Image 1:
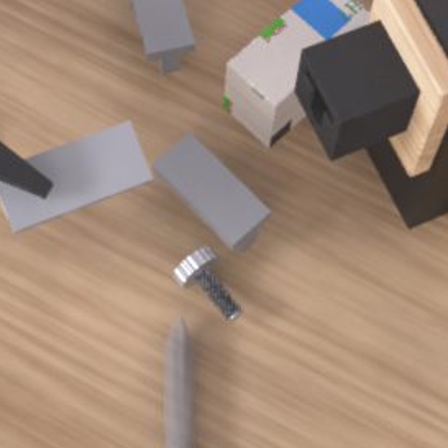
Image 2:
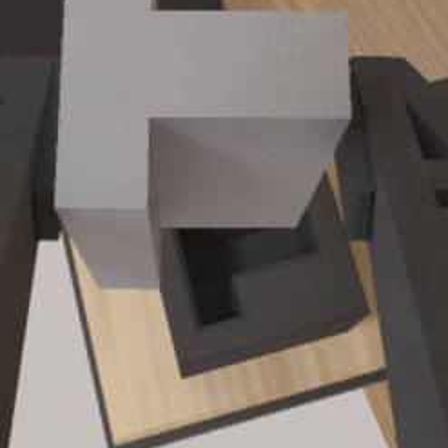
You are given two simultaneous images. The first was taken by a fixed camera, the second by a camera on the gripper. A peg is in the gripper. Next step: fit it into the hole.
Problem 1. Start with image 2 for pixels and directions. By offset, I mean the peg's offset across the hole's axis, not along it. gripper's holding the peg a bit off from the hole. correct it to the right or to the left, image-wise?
to the right

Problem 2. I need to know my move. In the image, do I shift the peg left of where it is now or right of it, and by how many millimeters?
Right of it, 8 mm

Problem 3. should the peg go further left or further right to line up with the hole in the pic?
further right

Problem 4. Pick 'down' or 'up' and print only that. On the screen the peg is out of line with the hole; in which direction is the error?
down

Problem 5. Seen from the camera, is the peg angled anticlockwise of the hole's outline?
No
